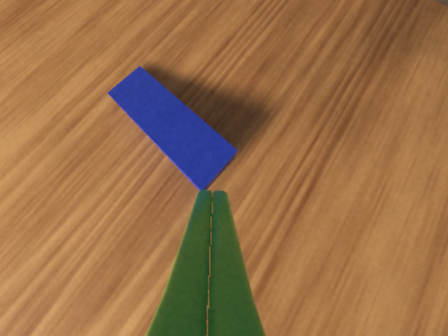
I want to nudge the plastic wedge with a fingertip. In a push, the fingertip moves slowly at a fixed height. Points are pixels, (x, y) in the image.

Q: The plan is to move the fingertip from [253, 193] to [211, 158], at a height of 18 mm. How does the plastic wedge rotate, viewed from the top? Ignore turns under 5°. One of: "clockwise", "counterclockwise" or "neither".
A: neither
